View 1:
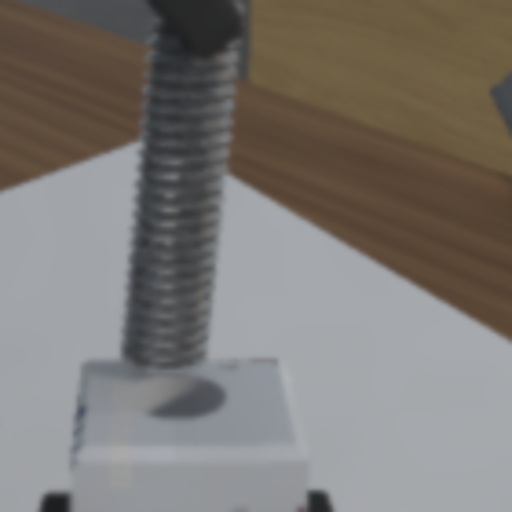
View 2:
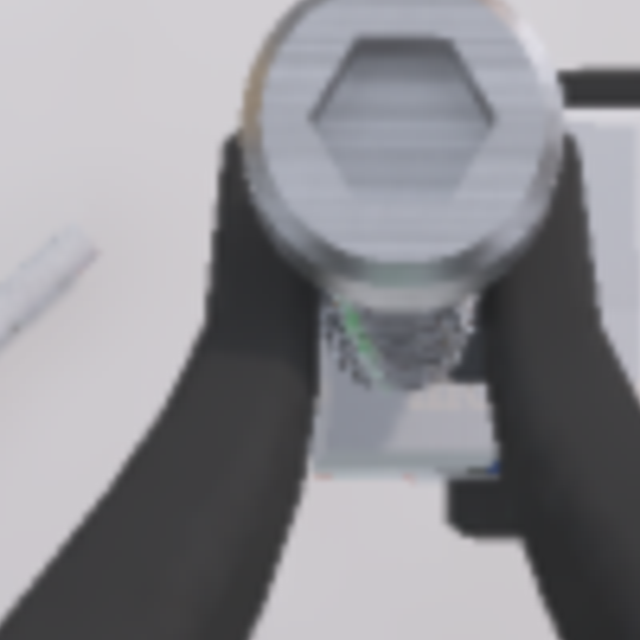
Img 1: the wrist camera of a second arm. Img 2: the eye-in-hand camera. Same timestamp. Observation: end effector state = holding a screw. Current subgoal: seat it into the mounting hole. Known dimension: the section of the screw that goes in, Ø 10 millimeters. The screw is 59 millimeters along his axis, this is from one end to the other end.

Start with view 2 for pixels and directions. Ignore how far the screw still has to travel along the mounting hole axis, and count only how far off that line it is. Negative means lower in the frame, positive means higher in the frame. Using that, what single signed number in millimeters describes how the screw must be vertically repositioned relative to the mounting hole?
+1.4 mm
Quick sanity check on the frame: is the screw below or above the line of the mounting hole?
Below
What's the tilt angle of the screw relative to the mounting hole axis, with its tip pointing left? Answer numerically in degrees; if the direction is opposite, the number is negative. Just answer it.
0.0
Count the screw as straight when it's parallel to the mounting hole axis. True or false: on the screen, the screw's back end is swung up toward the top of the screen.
True
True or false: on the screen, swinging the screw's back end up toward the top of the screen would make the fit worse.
True
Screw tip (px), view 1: x=163, y=358
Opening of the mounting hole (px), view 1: x=176, y=396
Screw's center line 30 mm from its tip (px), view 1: x=188, y=97
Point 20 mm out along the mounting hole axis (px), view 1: x=178, y=222
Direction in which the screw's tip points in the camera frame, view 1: [-0.09, 0.97, 0.21]
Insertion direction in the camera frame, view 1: [0.00, 0.98, 0.21]
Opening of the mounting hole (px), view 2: x=470, y=300
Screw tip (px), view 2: x=396, y=319
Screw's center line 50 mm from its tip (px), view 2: x=401, y=157
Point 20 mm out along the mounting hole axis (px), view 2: x=480, y=274
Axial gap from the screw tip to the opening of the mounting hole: 2.2 mm
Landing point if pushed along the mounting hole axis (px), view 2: x=396, y=321
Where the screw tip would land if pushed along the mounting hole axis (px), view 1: x=163, y=376
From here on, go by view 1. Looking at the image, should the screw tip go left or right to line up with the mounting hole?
Right
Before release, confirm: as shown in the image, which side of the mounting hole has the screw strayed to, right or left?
Left
